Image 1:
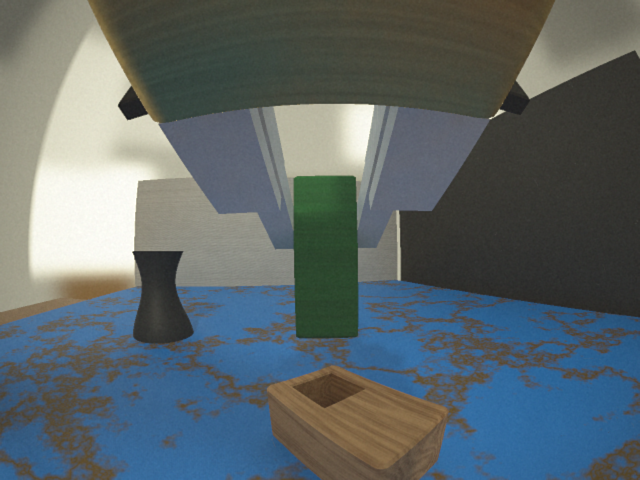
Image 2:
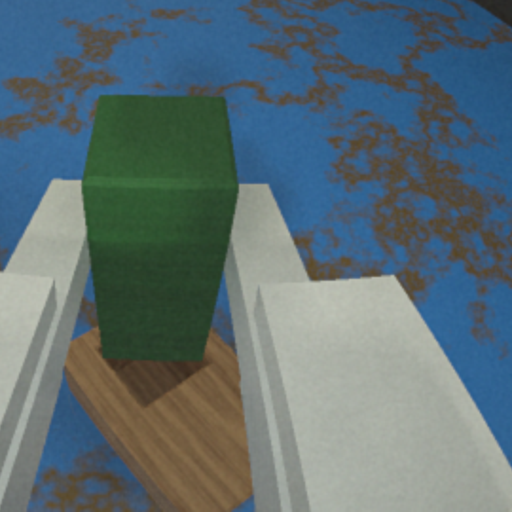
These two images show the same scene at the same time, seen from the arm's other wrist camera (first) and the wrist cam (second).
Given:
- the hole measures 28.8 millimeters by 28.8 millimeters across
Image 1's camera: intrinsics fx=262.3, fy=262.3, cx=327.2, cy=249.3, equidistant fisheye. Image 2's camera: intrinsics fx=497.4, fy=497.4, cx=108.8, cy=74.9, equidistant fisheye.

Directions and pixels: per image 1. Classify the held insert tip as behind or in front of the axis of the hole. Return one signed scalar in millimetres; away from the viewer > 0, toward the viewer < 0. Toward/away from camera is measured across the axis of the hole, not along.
-5.0

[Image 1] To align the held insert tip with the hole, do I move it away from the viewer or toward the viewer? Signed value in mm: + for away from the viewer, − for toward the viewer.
+5.0

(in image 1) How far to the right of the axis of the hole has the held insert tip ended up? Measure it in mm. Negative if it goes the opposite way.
-0.2

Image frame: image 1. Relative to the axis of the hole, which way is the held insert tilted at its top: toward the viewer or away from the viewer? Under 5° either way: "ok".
ok
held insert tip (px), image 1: (327, 330)
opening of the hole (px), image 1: (328, 387)
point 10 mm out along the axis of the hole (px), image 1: (328, 371)
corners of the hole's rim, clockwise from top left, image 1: (291, 385), (331, 371), (365, 387), (324, 406)
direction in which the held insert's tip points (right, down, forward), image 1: [0.01, 1.00, -0.01]
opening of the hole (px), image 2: (153, 355)
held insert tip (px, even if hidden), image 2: (154, 321)
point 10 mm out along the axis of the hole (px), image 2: (153, 344)
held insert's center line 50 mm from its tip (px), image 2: (159, 211)
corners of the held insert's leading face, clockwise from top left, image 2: (115, 285), (196, 287), (197, 359), (107, 356)
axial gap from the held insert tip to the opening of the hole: 35.4 mm
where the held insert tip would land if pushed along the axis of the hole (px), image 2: (152, 368)
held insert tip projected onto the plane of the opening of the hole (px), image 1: (328, 391)

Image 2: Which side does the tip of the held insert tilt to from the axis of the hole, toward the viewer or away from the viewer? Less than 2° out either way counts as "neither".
neither

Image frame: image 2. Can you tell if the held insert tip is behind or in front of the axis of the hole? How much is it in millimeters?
in front, 5.0 mm

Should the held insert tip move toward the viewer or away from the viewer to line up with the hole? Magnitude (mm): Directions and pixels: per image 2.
away, 5.0 mm
